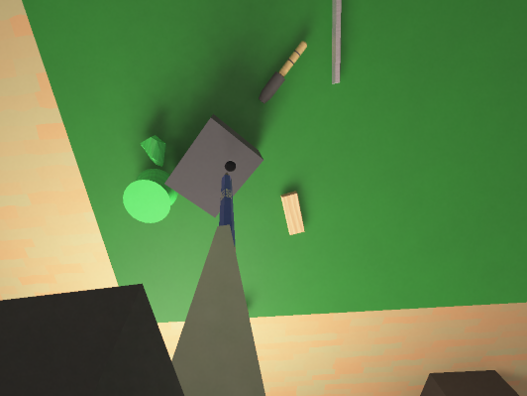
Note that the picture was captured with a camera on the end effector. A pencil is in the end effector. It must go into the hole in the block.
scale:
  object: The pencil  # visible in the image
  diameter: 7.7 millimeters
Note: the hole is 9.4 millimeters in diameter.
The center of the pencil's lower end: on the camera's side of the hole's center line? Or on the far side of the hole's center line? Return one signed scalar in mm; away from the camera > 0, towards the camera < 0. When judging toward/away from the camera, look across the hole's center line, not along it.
3
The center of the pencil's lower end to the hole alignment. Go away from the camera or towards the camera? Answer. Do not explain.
Towards
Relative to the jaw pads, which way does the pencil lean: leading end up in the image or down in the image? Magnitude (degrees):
0 degrees
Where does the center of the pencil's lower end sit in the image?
[226, 172]
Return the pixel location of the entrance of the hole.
[230, 166]
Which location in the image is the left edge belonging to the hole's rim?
[224, 166]
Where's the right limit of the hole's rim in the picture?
[235, 166]
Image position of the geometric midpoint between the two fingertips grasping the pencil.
[226, 242]
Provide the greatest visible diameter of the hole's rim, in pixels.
11 px
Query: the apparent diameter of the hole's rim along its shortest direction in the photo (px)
11 px
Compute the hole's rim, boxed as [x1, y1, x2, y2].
[224, 160, 235, 171]
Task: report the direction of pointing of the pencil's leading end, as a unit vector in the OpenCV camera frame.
[0.00, -0.41, 0.91]
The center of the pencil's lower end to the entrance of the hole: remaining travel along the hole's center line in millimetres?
Can't tell exactly from this far: probably 1 to 23 mm. A closer look would help.
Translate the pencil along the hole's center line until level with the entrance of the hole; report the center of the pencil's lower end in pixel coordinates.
[226, 169]
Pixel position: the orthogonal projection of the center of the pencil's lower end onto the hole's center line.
[230, 168]
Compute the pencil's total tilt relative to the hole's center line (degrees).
0 degrees
